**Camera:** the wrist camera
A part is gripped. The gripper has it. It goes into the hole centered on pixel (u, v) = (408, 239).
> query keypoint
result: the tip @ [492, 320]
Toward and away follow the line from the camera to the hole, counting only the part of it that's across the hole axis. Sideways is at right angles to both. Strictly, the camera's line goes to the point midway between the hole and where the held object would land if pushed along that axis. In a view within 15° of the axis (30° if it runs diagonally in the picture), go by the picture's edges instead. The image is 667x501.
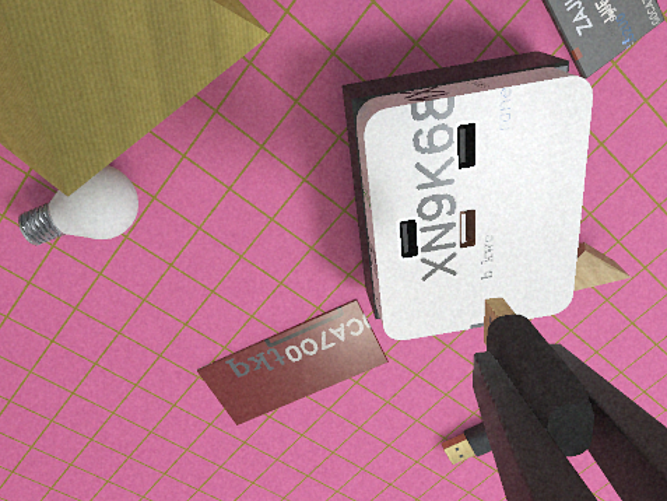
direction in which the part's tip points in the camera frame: [0.00, -0.40, 0.92]
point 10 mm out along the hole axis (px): [416, 252]
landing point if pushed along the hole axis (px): [443, 245]
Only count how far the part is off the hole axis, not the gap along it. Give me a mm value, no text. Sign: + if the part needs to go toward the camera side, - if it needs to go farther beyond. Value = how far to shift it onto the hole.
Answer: 8.2
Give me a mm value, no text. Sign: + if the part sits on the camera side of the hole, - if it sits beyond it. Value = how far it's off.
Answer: -8.2
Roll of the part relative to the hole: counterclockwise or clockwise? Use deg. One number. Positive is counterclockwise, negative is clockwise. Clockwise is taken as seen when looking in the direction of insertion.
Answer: -3
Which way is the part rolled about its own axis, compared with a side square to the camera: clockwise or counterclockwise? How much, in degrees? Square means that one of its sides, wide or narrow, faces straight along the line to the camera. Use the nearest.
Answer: clockwise, 31 degrees
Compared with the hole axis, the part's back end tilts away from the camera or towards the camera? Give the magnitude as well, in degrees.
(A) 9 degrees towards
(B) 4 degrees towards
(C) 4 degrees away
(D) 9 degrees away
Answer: A
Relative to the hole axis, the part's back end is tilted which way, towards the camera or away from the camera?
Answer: towards
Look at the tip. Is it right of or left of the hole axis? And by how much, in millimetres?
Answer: right, 8.1 mm
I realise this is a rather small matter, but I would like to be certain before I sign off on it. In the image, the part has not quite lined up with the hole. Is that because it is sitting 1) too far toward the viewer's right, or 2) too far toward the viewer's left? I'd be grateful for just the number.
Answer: 1
